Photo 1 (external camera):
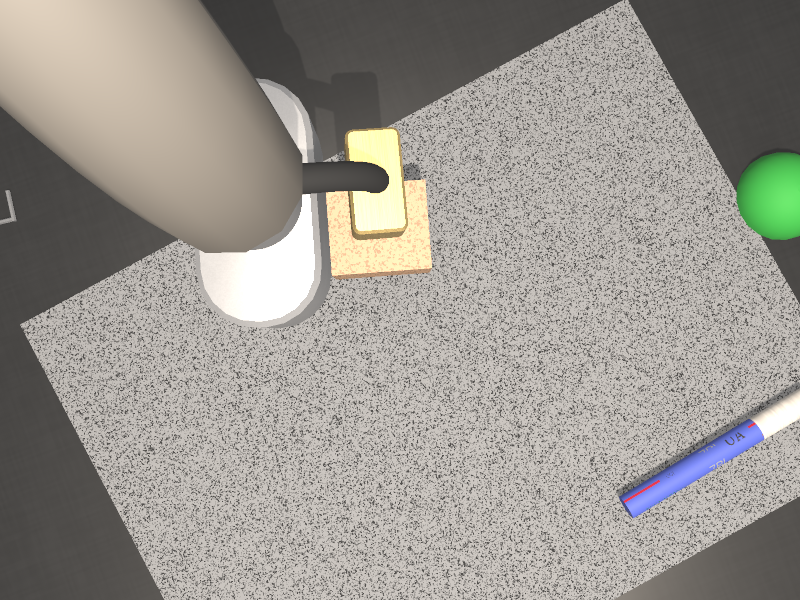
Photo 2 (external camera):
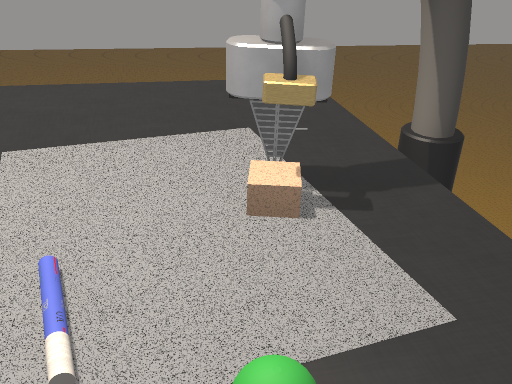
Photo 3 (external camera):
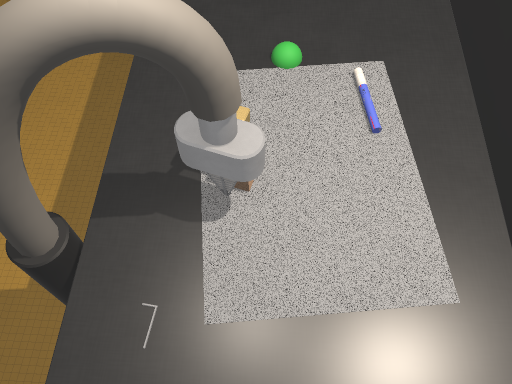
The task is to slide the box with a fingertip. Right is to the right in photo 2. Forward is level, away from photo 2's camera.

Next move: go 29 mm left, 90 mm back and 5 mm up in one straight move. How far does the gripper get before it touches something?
About 19 mm
